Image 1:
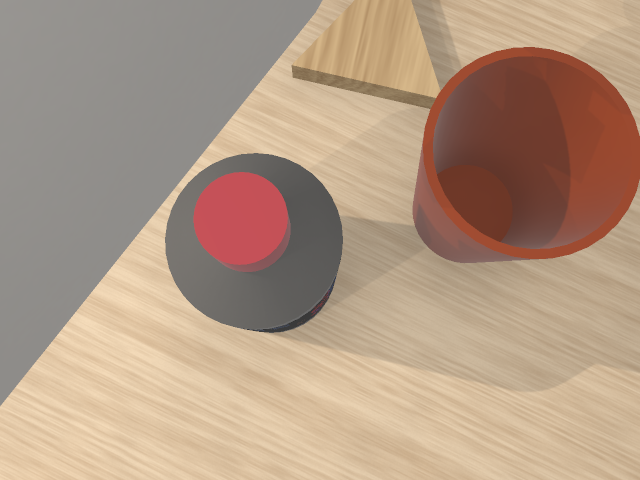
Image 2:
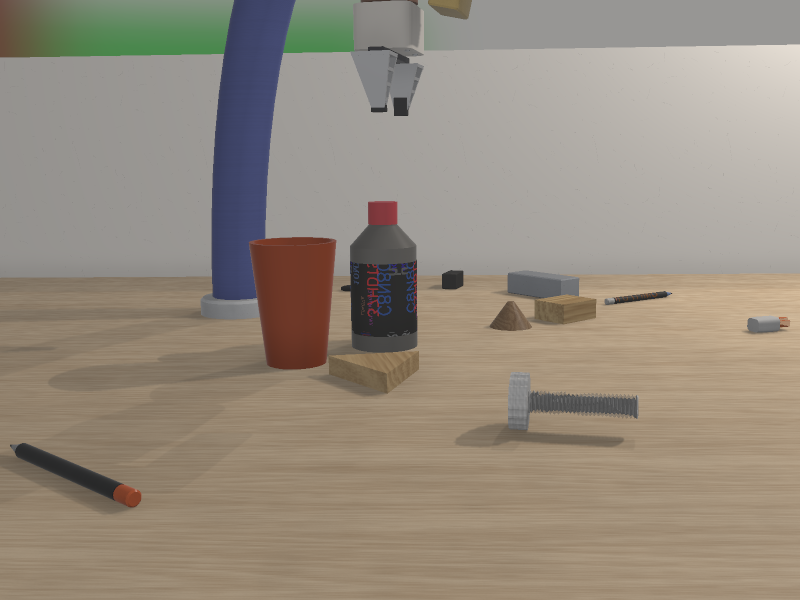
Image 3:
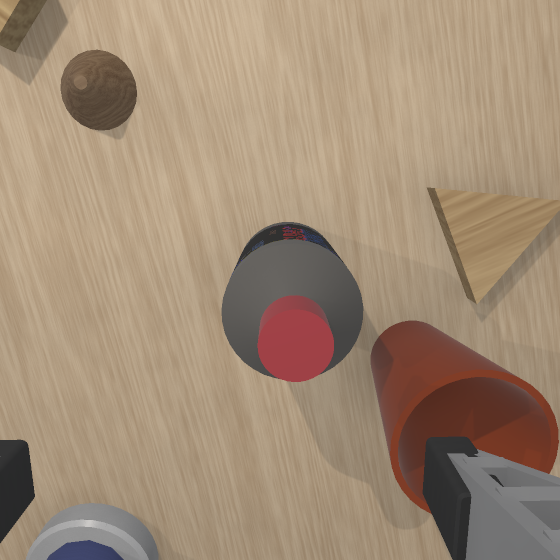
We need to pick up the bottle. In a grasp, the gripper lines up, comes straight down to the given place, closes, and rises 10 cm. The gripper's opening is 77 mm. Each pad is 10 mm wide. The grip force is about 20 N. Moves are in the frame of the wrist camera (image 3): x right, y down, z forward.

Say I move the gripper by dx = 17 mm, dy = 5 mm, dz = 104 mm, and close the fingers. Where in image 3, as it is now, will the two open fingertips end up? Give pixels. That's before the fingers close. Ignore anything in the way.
(203, 381) and (389, 380)

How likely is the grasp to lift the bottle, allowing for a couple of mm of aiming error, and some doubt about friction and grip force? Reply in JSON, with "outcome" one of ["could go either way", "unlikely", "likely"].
{"outcome": "unlikely"}

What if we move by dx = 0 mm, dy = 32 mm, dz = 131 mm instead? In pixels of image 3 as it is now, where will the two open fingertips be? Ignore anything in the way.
(176, 428) and (340, 427)

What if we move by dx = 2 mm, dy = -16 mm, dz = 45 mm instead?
(118, 354) and (384, 352)

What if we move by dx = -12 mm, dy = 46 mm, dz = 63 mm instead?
(93, 534) and (329, 532)

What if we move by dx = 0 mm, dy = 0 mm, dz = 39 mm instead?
(105, 413) and (381, 411)

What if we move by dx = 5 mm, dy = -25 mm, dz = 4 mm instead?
(66, 341) and (442, 338)

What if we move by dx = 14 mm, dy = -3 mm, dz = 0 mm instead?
(101, 453) and (492, 450)
